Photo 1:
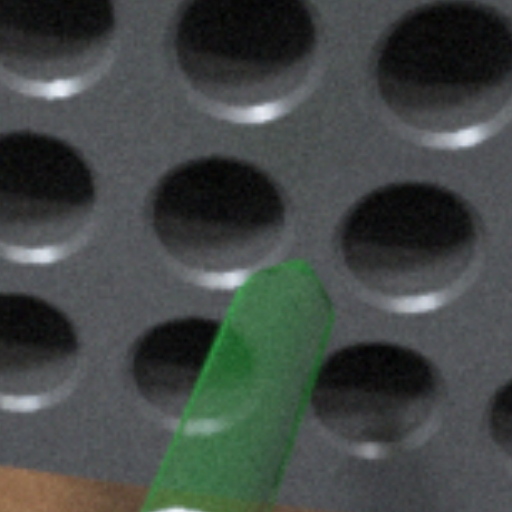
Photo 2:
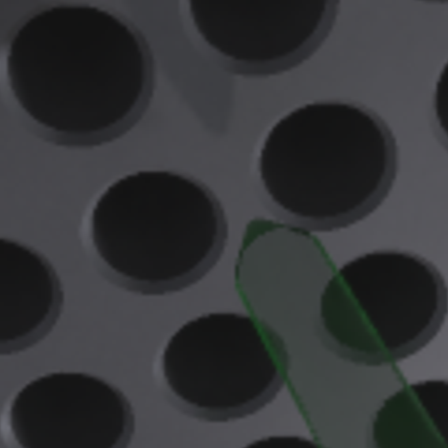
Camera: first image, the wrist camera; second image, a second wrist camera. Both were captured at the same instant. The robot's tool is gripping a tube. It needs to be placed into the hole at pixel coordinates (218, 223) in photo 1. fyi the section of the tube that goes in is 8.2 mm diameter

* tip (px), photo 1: [299, 269]
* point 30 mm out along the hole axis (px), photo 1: [200, 429]
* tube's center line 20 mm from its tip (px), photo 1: [252, 393]
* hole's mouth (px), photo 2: [324, 166]
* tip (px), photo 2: [256, 228]
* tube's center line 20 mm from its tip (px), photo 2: [327, 351]
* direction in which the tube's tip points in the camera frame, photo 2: [-0.29, -0.64, 0.71]
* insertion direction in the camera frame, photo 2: [-0.11, -0.69, 0.72]
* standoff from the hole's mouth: 0.58 cm
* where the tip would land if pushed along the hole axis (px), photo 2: [250, 194]
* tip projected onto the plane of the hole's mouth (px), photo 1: [299, 234]
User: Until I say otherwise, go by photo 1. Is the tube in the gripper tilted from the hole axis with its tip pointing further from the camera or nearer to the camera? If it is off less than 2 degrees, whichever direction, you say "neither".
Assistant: further
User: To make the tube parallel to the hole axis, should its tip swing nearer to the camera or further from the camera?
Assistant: nearer
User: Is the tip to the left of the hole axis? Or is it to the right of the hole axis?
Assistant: right
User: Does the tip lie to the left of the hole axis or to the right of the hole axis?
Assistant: right
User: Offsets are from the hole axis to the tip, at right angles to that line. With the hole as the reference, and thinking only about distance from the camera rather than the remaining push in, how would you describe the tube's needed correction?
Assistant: Closer to the camera
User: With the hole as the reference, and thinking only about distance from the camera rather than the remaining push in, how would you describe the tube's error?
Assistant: Further from the camera than the target
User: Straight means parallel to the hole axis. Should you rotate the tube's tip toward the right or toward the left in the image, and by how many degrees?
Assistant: Toward the left, 10°
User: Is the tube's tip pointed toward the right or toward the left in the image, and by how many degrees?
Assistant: Toward the right, 10°
